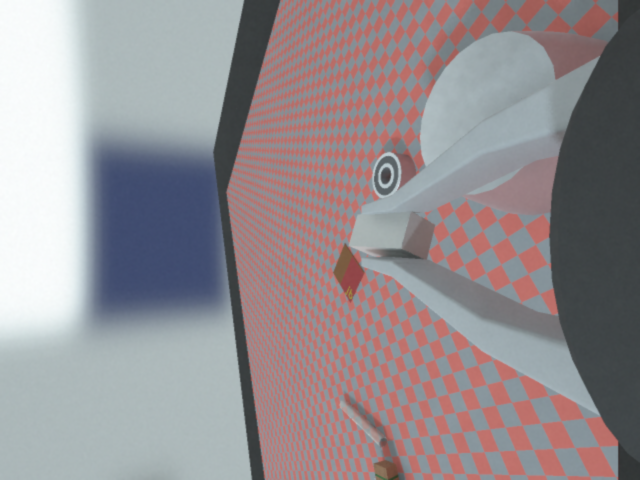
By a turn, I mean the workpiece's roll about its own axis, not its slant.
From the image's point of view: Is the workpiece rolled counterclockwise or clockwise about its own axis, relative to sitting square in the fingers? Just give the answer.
clockwise
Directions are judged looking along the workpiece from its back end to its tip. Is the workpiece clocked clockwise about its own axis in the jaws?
yes
